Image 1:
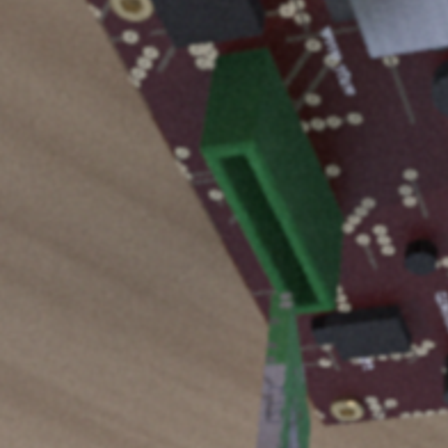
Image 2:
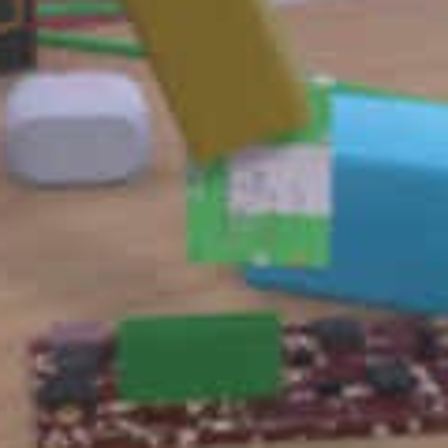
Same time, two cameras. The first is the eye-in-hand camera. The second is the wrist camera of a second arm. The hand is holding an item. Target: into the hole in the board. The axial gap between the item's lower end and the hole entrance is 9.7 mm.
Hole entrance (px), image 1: (272, 236)
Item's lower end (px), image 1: (292, 361)
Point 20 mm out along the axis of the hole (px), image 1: (253, 387)
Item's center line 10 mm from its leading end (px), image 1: (286, 436)
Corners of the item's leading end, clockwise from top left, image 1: (271, 292), (292, 292), (311, 422), (293, 422)
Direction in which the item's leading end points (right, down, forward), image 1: [0.00, -0.84, 0.54]
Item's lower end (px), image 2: (257, 263)
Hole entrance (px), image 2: (199, 319)
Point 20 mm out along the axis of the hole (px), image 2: (199, 206)
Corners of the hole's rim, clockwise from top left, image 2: (126, 319), (269, 312), (272, 318), (127, 325)
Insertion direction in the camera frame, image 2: [0.00, 0.90, 0.44]
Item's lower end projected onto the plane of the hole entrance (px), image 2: (256, 316)
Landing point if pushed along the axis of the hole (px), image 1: (300, 292)

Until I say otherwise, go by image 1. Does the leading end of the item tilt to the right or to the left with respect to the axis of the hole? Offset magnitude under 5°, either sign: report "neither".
neither

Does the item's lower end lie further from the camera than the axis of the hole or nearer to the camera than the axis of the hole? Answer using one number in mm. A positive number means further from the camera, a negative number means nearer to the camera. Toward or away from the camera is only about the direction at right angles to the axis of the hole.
9.1

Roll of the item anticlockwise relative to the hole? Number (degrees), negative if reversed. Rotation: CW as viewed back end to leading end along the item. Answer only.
-13

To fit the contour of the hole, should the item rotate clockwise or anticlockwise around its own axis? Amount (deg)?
Anticlockwise, 13°

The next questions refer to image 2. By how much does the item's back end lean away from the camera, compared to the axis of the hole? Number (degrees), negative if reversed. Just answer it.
1

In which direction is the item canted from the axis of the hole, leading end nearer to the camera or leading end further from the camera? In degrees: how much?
Nearer, 1°

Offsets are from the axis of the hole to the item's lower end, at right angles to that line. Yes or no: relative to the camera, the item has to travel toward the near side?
Yes
